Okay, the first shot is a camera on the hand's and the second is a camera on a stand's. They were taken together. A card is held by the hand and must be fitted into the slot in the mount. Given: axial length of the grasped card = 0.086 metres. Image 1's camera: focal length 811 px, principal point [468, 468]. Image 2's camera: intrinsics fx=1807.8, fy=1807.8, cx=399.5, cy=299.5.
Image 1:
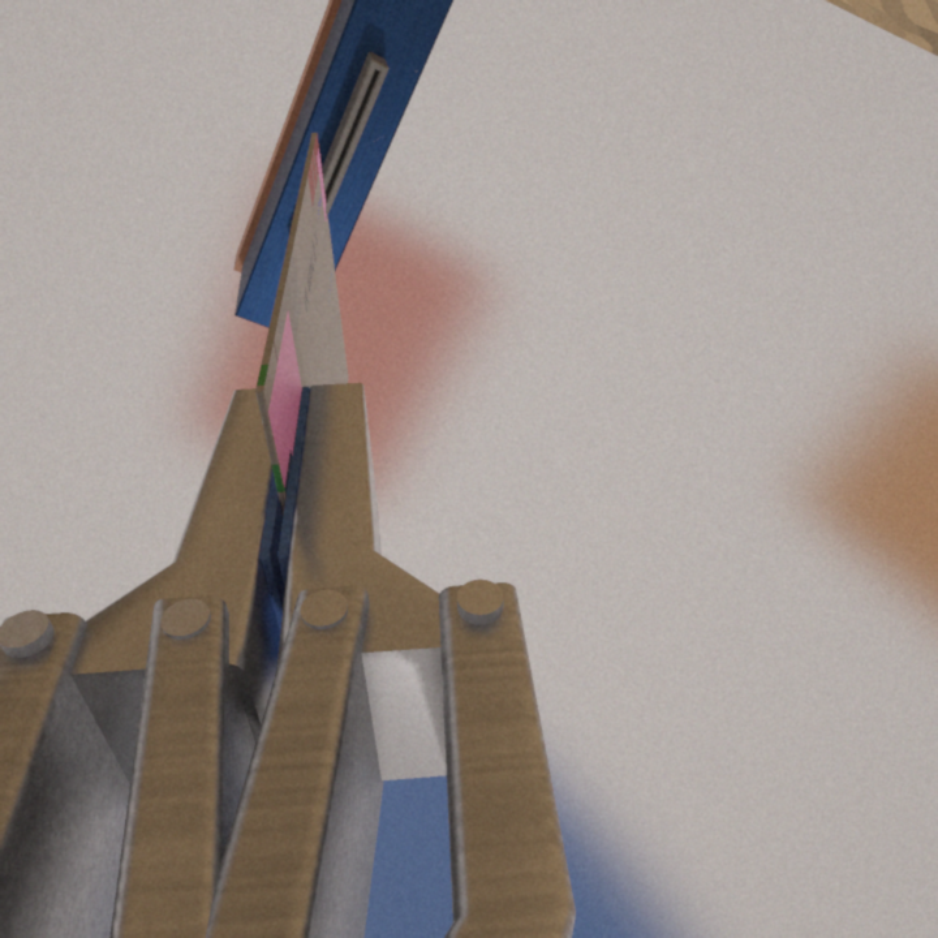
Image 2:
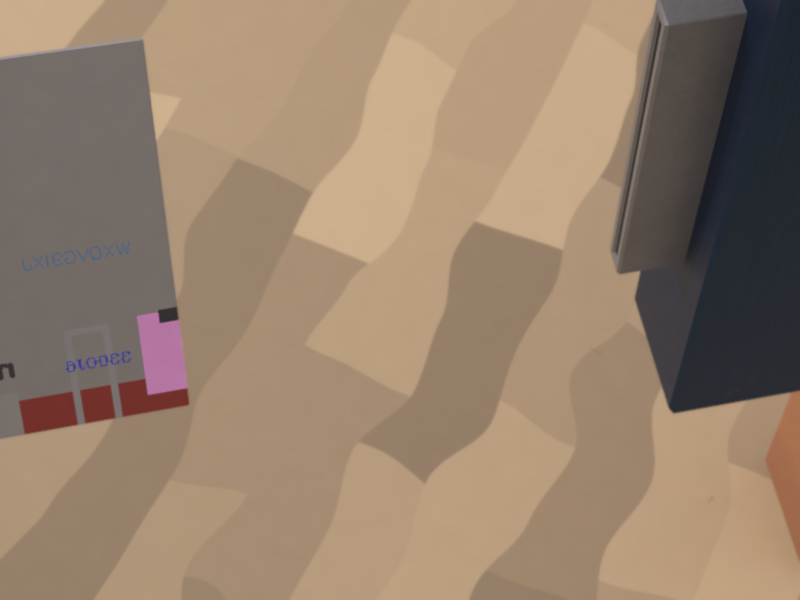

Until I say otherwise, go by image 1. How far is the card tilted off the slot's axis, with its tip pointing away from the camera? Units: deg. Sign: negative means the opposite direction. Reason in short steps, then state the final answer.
Tip at [332, 266]
30 mm back along its center line: [323, 340]
If it were straight, that would be at [336, 332]
The difference has a component of 7.7 px away from the camera
At about 5.03 px/mm, that's 7.7 / 5.03 = 1.5 mm
Its back end leans asin(1.5 / 30) = 3° that way, so its tip points toward the camera
=> -3

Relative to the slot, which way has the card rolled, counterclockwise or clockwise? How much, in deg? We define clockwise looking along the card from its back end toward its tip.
counterclockwise, 29 degrees

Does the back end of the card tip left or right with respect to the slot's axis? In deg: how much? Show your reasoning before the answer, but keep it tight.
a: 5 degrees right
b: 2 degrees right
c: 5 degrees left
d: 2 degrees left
Tip at [332, 266]
30 mm back along its center line: [323, 340]
If it were straight, that would be at [336, 332]
The difference has a component of 13.3 px left
At about 5.64 px/mm, that's 13.3 / 5.64 = 2.4 mm
Its back end leans asin(2.4 / 30) = 5° that way, so its tip points right
=> c

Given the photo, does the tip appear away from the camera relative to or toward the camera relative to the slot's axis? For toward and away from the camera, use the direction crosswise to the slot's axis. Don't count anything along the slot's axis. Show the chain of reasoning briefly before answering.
Image 1: tip at [332, 266], slot at [337, 169]
Image 2: tip at [167, 231], slot at [634, 149]
Let g be the gap along the axis, d the offset away from image 1's camera, and s the offset to the right in image 1
s ≈ -3.0 mm
In image 1 it looks 18.9 mm out along the axis: 0.28 g + 0.96 d + 0.02 s = 18.9
In image 2 it looks 61.5 mm out along the axis: 0.97 g - 0.12 d + 0.21 s = 61.5
Solving: g = 64.2 mm, d = 1.0 mm
=> away

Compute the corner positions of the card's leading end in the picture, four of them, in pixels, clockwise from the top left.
[313, 140], [317, 140], [347, 370], [343, 370]

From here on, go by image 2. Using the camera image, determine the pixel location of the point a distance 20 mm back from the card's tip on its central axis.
[13, 256]

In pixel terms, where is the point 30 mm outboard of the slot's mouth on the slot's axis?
[418, 185]

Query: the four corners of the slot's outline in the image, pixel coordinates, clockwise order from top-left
[656, 21], [659, 29], [615, 256], [613, 249]

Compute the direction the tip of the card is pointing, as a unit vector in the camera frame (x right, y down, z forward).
[0.97, -0.17, 0.19]

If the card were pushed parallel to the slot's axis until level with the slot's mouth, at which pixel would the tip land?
[640, 153]

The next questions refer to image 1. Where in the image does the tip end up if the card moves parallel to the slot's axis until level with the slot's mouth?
[326, 173]

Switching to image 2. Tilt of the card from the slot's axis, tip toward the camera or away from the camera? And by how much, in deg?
away, 5 degrees

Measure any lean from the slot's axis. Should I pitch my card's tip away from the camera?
No.
